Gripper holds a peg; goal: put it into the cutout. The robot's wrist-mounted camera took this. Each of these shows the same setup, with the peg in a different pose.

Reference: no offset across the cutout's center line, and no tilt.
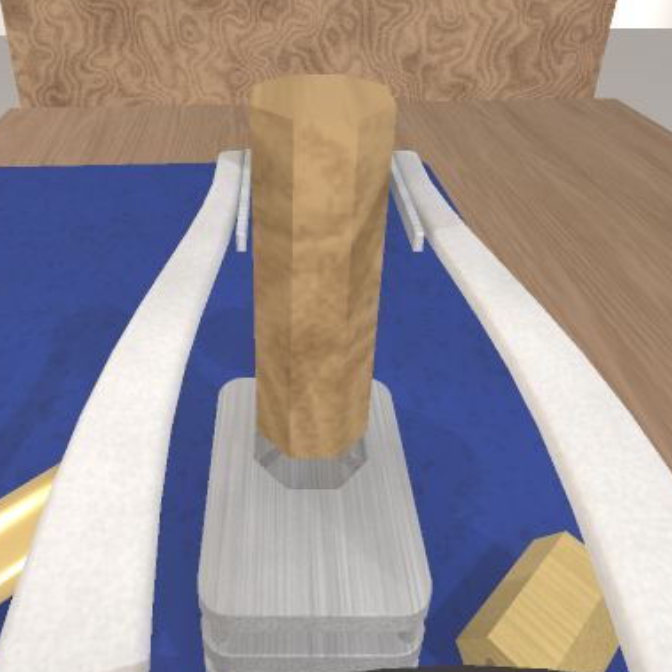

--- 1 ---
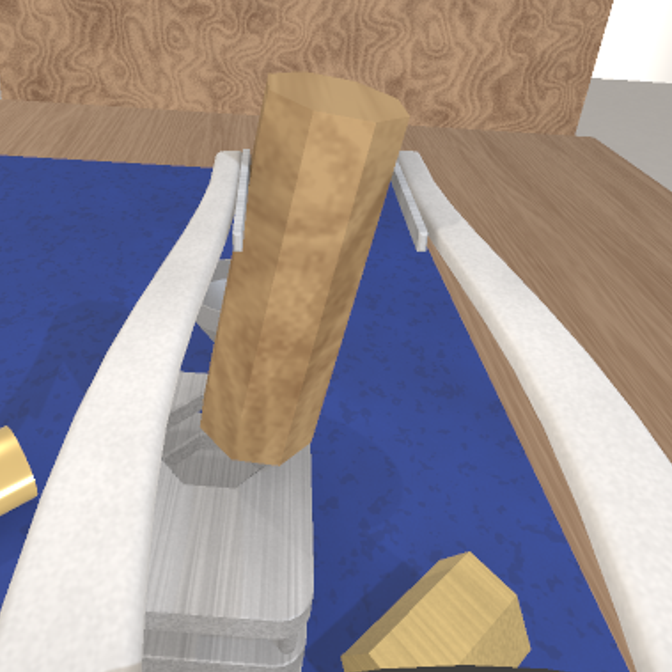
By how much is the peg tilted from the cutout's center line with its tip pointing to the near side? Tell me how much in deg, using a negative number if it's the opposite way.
0
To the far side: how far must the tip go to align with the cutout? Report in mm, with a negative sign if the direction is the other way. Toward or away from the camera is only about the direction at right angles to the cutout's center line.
0

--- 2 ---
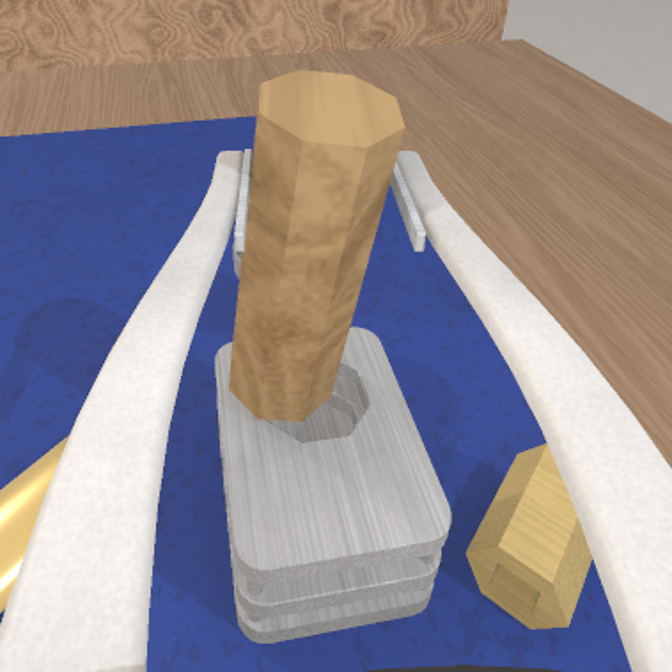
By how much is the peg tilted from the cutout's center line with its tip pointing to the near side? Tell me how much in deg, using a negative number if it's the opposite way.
-5
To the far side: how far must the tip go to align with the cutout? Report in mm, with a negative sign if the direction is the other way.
-4
